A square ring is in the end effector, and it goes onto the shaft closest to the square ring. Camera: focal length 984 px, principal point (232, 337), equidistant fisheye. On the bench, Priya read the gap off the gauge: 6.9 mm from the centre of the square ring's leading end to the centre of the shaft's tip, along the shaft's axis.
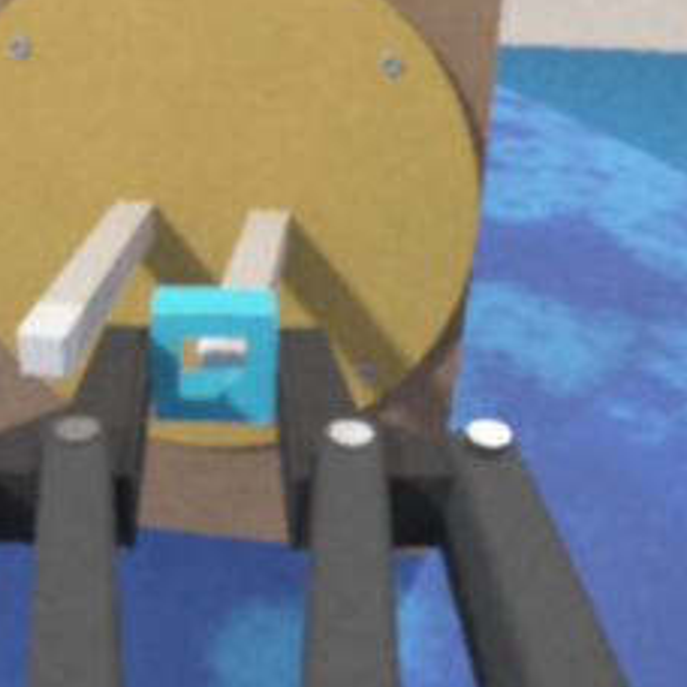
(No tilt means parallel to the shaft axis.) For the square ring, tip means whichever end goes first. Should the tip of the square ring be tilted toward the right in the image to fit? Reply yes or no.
yes
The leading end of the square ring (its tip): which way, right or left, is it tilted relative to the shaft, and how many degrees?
Left, 8.9°
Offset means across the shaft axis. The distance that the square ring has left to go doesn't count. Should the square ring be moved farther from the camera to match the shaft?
Yes
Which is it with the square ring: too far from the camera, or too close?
Too close to the camera, 8.6 mm.
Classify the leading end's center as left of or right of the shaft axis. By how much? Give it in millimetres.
left, 2.8 mm
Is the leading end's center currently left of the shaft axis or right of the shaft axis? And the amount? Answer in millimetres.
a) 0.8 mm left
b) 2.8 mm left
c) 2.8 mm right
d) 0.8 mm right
b
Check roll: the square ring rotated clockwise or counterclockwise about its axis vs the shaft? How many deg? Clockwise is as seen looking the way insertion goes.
0.0°
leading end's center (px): (213, 340)
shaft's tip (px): (222, 373)
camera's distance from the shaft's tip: 14.8 cm
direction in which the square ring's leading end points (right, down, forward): [-0.02, -0.45, 0.89]
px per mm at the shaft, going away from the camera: 5.7
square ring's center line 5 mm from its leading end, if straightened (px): (207, 357)
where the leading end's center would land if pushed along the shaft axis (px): (220, 319)
